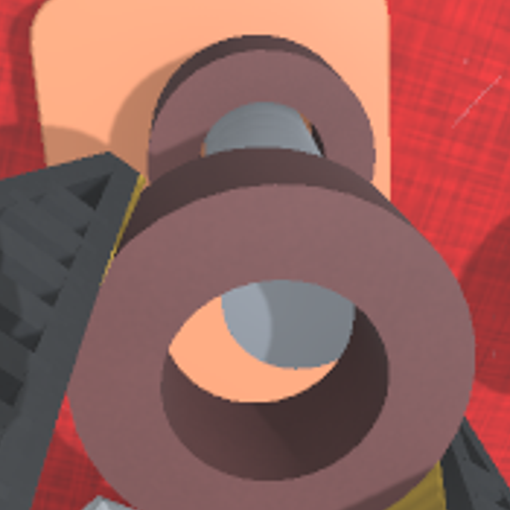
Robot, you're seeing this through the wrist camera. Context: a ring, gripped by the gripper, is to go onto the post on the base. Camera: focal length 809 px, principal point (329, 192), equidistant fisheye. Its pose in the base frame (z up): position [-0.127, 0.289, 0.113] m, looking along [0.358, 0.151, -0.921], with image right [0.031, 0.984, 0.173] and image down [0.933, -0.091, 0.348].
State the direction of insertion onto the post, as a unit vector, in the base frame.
[0.00, 0.00, -1.00]
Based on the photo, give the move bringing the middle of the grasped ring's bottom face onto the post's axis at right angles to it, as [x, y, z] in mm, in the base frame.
[-0.7, 5.3, 0.0]
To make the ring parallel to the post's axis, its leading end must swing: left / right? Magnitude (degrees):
right, 2°
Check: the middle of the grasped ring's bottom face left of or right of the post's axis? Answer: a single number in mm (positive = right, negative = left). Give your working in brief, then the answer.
Leading end at (259, 318), post at (304, 299)
Gap along the axis ≈ 1.9 mm
Pushed straight on, it lands at (257, 310)
Its miss has a component of 48.5 px left
Scale that way ≈ 9.03 px/mm
Offset = 48.5 / 9.03 = 5.4 mm
Answer: -5.4
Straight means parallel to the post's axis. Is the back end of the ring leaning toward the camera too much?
Yes
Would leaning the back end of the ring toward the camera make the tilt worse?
Yes
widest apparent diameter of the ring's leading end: 345 px
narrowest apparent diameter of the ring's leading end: 314 px
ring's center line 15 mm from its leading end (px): (276, 384)
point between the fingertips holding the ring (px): (260, 316)
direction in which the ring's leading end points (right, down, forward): [-0.18, -0.26, 0.95]
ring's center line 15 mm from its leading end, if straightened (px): (275, 397)
